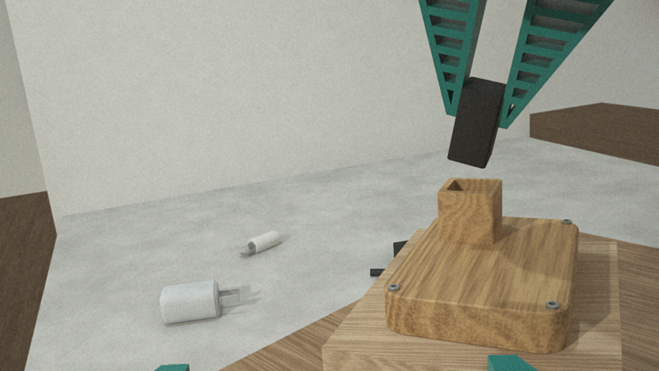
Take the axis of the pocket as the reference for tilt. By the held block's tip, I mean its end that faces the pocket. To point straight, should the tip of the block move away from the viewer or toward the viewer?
toward

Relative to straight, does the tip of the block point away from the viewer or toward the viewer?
away

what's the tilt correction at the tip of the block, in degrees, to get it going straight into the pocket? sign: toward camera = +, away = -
+14°

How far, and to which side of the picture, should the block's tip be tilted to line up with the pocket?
13° to the right

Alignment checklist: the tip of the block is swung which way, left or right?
left

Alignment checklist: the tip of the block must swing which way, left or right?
right
